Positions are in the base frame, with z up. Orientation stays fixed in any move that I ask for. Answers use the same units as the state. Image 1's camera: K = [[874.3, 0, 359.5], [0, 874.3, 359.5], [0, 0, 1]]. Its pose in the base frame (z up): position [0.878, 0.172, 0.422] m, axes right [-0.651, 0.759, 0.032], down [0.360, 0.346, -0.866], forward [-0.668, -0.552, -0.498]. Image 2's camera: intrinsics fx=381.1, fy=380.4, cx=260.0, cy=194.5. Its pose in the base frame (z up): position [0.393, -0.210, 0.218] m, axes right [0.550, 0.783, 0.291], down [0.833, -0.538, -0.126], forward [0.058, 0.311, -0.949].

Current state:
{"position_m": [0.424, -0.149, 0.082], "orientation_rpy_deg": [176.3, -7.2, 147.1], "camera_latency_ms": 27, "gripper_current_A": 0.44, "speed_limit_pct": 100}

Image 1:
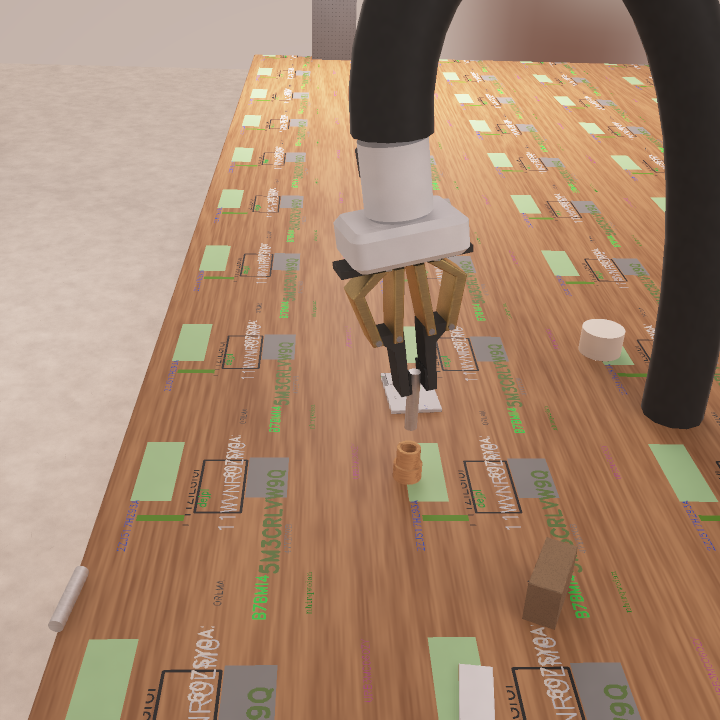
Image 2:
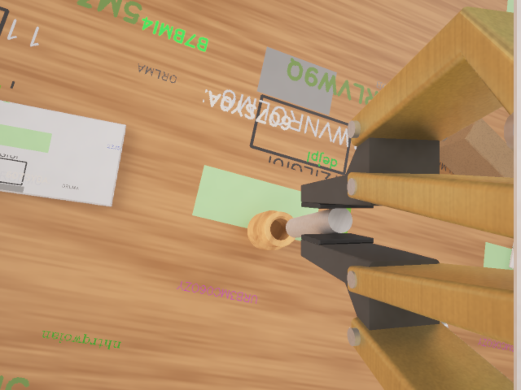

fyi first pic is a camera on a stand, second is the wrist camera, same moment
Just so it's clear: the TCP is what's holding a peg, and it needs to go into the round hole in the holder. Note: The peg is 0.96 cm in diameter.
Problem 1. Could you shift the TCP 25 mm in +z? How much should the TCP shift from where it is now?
[0.000, 0.000, 0.025]

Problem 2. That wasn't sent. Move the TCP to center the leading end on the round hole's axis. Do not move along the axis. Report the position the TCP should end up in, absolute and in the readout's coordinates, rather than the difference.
[0.424, -0.149, 0.082]

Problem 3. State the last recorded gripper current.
0.44 A
